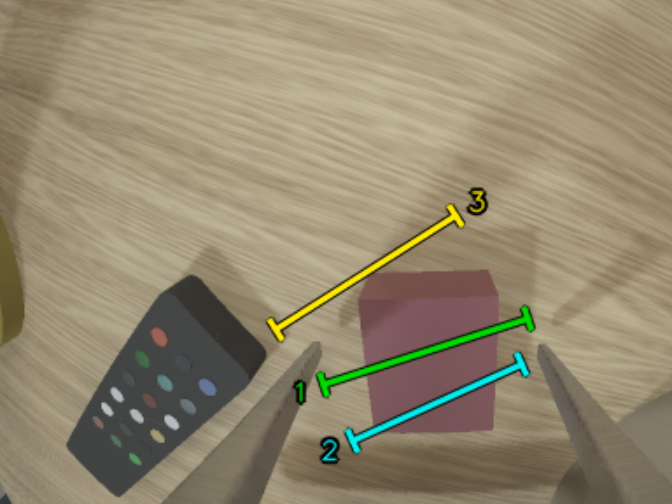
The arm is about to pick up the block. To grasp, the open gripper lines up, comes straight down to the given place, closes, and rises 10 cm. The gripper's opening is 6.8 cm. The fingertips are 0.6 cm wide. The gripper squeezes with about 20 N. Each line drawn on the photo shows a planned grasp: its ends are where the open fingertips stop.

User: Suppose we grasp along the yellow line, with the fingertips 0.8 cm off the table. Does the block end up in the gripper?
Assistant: No
